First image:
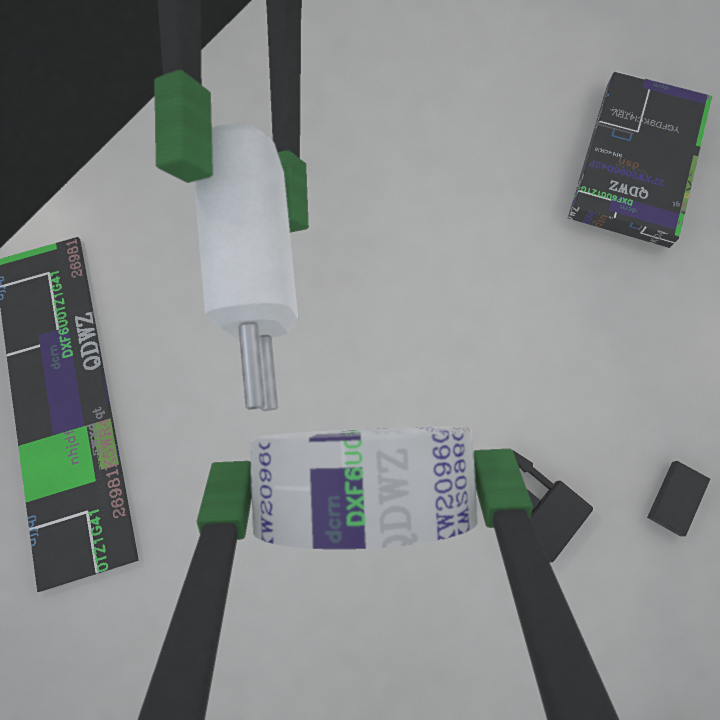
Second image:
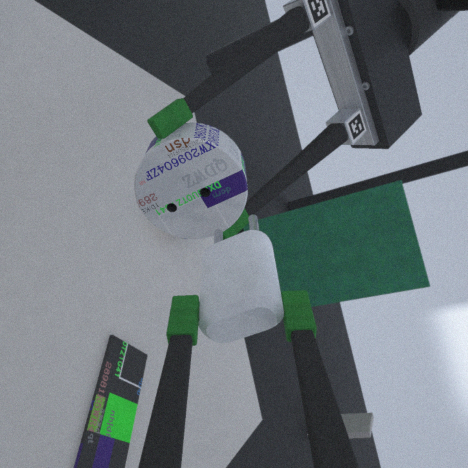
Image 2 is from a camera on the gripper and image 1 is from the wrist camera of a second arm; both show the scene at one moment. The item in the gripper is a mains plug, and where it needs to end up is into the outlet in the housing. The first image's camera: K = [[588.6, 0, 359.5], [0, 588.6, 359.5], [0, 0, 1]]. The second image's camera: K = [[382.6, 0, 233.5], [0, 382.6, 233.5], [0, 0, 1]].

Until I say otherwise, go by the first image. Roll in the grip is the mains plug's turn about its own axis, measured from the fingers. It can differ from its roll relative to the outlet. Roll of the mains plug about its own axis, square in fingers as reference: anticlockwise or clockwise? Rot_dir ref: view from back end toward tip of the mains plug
anticlockwise

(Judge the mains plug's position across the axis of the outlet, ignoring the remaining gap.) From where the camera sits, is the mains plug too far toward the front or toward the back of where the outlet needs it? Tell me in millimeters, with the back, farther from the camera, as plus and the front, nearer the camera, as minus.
-14.3 mm

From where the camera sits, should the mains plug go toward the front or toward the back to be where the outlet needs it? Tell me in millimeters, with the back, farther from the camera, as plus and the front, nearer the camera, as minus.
+14.3 mm

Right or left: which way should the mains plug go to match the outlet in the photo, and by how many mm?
Right, 21.1 mm

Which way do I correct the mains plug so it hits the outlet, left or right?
right

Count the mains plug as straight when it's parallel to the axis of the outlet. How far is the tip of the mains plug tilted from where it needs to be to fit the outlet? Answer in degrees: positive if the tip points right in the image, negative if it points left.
+3°

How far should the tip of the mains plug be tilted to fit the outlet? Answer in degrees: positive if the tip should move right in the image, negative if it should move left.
-3°
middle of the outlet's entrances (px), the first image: (350, 431)
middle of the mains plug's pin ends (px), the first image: (263, 409)
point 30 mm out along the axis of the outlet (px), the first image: (345, 317)
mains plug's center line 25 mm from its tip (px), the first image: (253, 304)
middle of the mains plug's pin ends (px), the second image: (235, 224)
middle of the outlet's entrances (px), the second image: (188, 200)
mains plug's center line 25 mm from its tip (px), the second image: (237, 257)
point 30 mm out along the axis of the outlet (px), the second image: (182, 233)
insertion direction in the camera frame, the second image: [-0.02, -0.55, 0.83]
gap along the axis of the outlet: 6.5 mm
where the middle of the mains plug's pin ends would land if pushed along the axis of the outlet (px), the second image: (235, 218)
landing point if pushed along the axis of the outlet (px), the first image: (264, 438)
